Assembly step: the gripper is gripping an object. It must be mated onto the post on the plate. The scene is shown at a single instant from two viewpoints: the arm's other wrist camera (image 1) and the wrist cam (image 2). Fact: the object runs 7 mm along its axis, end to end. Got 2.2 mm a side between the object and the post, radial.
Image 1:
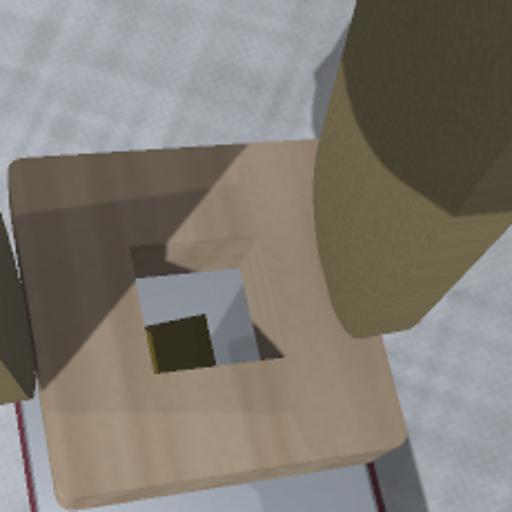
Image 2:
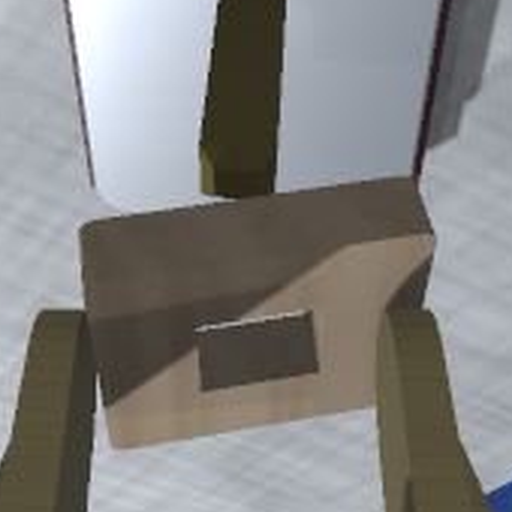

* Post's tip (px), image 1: (175, 348)
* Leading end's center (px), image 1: (193, 331)
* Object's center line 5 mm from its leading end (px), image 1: (202, 311)
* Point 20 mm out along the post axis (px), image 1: (160, 278)
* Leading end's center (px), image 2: (248, 290)
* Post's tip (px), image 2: (236, 184)
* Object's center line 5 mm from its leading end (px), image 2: (257, 331)
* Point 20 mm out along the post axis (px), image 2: (222, 338)
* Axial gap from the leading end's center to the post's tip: 12.2 mm
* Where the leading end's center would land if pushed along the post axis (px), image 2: (255, 201)
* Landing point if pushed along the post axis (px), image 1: (198, 367)

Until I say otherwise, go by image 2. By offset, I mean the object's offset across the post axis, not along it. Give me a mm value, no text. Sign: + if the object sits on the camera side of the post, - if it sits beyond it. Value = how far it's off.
-2.9

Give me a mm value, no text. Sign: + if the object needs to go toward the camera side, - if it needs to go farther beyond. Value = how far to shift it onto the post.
2.9

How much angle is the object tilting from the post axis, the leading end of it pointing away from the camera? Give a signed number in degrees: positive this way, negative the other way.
-0.5

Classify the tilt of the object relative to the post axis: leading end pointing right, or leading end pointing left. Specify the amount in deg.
Left, 14.2°

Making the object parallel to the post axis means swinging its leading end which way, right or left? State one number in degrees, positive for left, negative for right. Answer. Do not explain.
-14.2

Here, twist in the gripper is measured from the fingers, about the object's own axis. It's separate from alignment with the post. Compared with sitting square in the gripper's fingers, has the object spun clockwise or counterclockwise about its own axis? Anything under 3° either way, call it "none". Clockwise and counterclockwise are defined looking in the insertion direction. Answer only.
none

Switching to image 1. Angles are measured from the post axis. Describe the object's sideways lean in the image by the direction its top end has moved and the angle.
Right, 14.2°

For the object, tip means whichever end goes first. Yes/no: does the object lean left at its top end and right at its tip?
no
